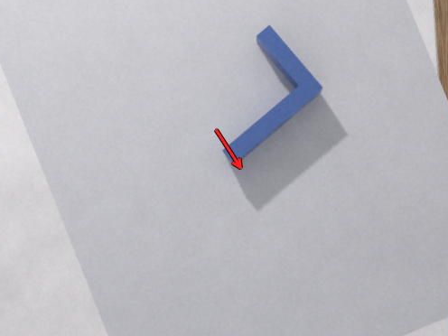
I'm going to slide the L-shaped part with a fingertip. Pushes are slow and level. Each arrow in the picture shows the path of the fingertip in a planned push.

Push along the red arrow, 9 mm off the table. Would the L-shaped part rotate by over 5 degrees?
Yes

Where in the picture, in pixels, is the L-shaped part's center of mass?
(276, 98)
